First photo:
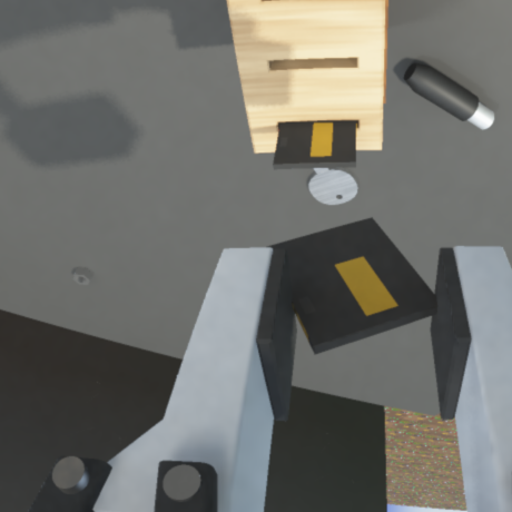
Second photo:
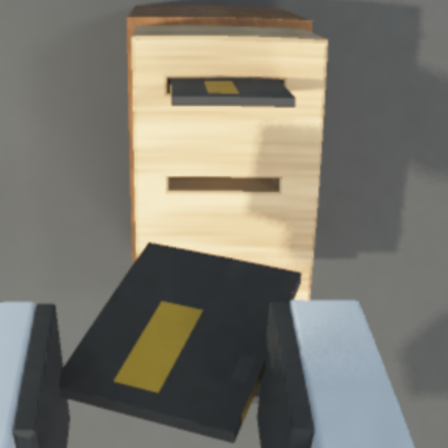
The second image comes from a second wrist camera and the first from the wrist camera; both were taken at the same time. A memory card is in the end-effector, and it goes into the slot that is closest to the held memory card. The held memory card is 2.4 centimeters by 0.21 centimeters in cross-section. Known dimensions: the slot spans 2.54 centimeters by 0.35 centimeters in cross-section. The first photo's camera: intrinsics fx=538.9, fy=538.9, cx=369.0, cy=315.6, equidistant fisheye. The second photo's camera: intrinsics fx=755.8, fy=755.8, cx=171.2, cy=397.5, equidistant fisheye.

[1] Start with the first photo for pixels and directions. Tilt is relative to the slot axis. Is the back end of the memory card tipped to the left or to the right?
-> right

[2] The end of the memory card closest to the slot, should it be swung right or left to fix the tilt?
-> It should be swung right.

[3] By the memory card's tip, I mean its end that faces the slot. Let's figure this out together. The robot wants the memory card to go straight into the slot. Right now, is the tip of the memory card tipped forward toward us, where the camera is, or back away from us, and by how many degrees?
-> Back away from us, 19 degrees.

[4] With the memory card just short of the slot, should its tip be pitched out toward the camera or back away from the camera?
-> Out toward the camera

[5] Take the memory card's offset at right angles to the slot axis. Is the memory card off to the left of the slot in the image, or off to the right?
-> It's off to the right.

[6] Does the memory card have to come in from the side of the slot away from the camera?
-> Yes

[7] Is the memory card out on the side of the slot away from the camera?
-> Yes
